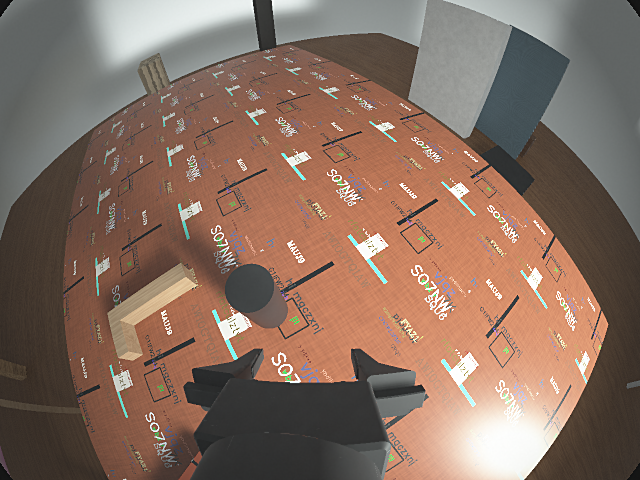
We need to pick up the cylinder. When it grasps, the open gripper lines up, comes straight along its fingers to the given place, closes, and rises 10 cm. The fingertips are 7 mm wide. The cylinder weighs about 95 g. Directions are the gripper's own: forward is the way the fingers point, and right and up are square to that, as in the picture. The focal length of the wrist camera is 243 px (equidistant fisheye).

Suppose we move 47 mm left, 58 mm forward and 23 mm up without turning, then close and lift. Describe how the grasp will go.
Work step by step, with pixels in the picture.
Open fingertips: (224, 293) and (284, 295)
Their height above the table: 70 mm
Way in: clear.
The fingers overlap it by 12 mm from their tips.
Width at the pads: 40 mm
Once gripped, the pads press on it head-on.
Weight: about 95 g
Center of mass: (260, 300)
The pads can hold that.
Answer: It's held firmly, and lifts cleanly.

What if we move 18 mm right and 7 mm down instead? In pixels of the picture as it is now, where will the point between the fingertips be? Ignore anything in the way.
(336, 364)

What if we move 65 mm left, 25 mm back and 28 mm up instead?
(178, 318)

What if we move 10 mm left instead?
(290, 354)

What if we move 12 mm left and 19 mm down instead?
(288, 380)
